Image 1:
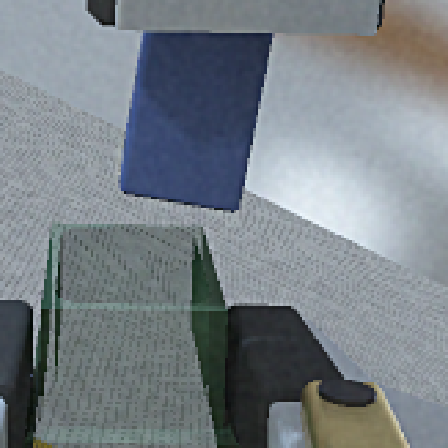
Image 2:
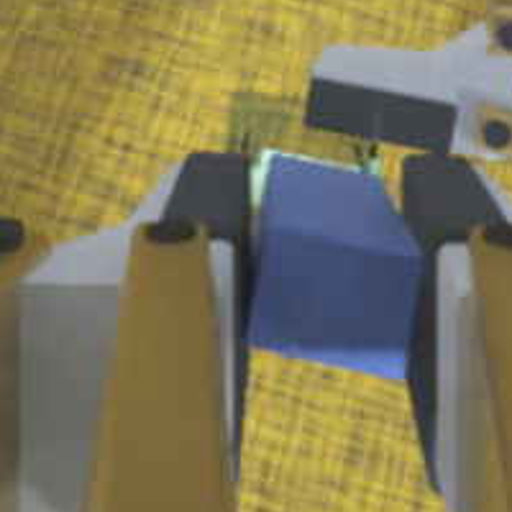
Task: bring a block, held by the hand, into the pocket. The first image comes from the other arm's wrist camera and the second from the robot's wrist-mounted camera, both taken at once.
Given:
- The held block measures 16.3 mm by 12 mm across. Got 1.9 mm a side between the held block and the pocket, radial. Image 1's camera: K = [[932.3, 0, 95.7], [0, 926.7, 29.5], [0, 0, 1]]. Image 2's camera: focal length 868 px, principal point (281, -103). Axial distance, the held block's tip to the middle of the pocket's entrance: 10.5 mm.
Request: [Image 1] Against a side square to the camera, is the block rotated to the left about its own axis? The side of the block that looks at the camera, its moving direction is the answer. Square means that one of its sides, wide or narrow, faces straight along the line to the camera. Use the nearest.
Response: no
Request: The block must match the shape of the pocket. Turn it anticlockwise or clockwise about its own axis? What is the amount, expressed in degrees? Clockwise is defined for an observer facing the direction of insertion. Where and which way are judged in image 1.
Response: anticlockwise, 3.1°
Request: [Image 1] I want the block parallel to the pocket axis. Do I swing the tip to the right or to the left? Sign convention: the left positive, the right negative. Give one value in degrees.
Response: -8.0
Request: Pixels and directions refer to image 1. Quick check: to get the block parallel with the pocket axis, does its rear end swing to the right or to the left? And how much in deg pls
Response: left, 8.0°
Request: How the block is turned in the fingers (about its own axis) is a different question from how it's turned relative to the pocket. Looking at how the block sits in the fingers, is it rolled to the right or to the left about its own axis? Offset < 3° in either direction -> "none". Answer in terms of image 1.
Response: left
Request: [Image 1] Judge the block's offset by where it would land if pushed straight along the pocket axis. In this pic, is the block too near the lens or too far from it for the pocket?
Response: Too near
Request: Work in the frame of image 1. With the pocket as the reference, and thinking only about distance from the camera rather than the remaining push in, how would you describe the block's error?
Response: Closer to the camera than the target
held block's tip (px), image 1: (176, 178)
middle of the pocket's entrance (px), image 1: (130, 262)
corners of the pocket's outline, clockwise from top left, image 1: (62, 227), (193, 229), (213, 305), (54, 302)
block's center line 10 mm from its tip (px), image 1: (192, 88)
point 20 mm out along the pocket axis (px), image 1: (134, 85)
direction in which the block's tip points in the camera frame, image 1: [-0.16, 0.97, 0.16]
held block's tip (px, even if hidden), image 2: (317, 205)
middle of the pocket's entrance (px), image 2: (297, 206)
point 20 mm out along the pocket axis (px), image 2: (296, 265)
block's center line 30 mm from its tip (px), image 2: (329, 273)
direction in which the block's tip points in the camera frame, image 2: [0.00, 0.11, 0.99]
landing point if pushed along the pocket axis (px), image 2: (315, 179)
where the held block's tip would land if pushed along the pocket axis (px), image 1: (173, 271)
